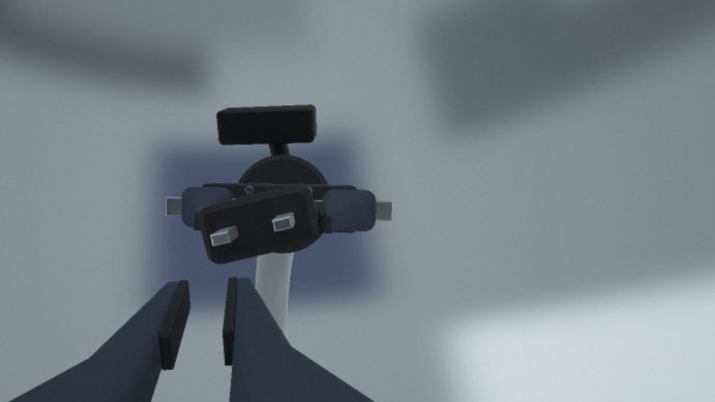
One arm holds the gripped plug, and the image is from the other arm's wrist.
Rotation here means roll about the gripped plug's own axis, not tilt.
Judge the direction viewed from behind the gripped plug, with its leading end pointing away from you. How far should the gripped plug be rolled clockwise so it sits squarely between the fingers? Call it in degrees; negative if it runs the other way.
-15
